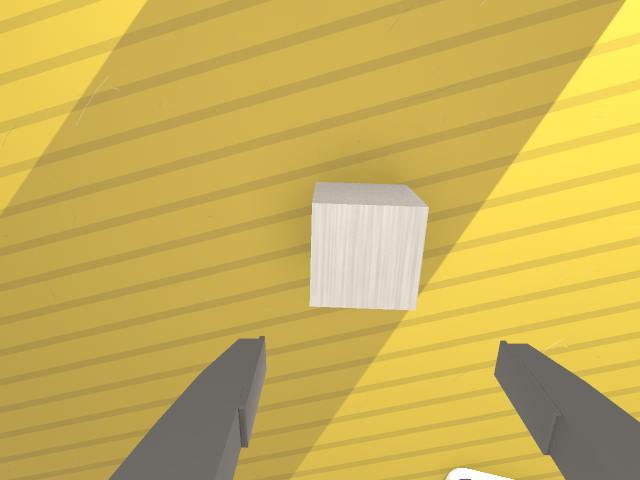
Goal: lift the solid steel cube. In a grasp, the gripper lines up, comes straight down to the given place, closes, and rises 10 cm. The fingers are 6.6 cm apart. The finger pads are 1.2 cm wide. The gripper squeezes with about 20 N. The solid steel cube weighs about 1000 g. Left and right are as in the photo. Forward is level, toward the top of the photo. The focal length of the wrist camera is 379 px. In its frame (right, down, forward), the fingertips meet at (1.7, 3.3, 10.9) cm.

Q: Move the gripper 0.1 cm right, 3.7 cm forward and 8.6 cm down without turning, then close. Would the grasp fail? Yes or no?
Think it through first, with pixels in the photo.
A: Open fingertips: (293, 176) and (434, 177)
Their height above the table: 3.3 cm
Way in: clear.
Between the pads: nothing. They close 0.3 cm to the side of it.
Answer: Yes
